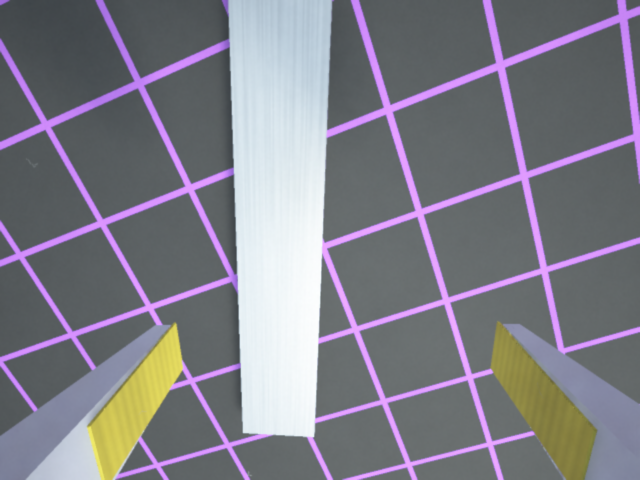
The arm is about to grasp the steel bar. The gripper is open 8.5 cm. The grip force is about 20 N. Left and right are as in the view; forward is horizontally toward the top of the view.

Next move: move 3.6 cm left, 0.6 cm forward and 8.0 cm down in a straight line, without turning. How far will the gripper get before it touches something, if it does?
All the way
